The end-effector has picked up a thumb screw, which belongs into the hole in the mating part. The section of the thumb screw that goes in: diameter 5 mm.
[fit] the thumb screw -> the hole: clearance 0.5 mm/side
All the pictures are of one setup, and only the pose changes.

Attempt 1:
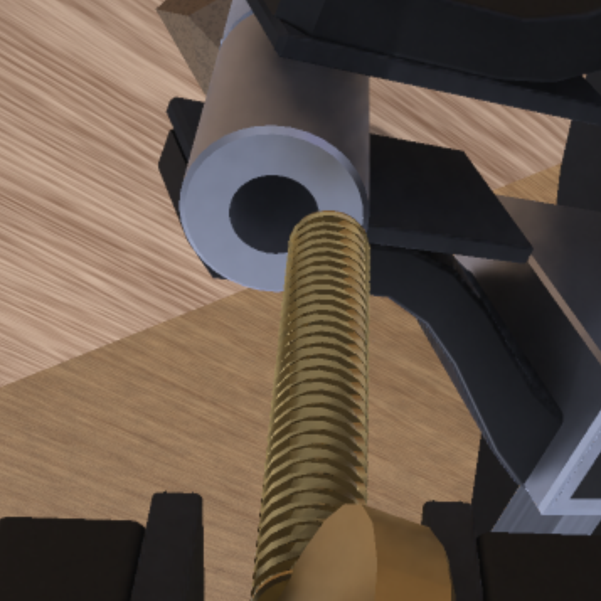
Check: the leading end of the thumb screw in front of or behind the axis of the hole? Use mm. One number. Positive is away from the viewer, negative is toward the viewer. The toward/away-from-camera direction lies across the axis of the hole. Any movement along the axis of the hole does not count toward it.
-1.6
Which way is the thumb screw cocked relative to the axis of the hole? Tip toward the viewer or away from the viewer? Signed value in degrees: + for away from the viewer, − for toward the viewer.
0.0
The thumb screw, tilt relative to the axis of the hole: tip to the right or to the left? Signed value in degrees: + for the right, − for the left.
0.0
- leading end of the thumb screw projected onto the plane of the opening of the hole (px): [331, 198]
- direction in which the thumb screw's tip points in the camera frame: [-0.01, -0.56, 0.83]

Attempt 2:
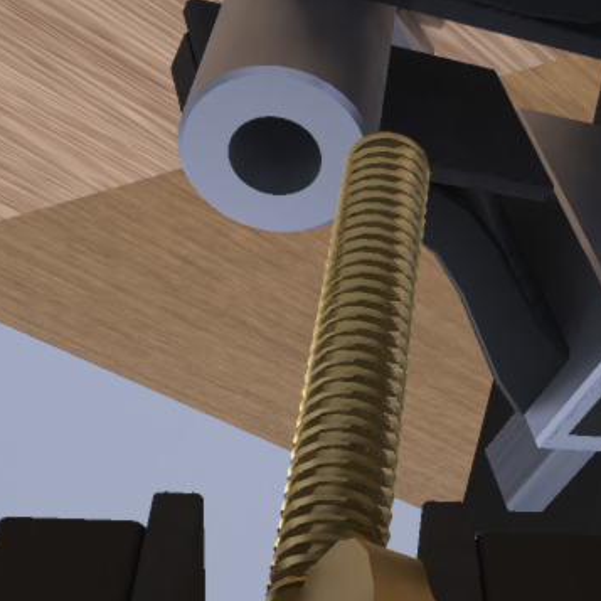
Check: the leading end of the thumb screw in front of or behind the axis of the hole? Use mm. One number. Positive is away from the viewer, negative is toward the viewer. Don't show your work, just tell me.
-4.2
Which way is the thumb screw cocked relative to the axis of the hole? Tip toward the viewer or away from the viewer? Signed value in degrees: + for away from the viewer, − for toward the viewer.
-3.7
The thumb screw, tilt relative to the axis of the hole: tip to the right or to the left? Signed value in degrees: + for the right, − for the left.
+0.4
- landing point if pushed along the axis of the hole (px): [393, 122]
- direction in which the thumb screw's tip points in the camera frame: [0.09, -0.71, 0.70]

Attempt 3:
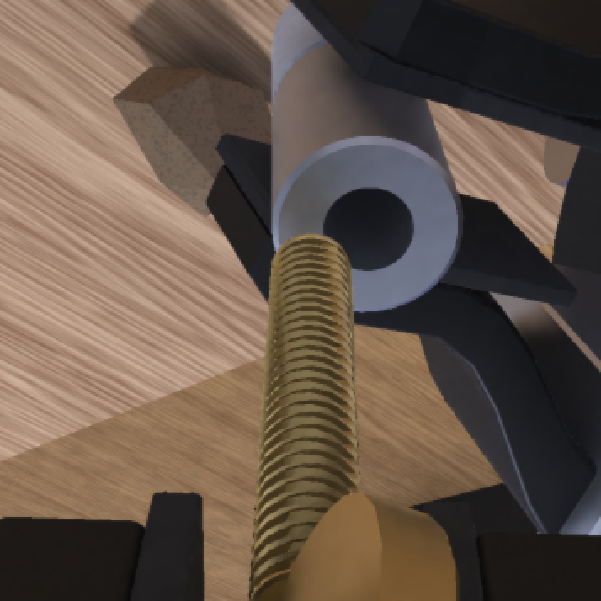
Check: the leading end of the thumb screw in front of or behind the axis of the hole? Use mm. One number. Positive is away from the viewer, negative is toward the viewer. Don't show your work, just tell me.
+0.3
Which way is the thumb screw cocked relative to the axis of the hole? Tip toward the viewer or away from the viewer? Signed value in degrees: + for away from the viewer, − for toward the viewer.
-2.3
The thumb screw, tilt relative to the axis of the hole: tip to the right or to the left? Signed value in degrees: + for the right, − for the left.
+2.2
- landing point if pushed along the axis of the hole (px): [309, 240]
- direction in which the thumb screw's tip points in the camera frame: [-0.05, -0.52, 0.86]
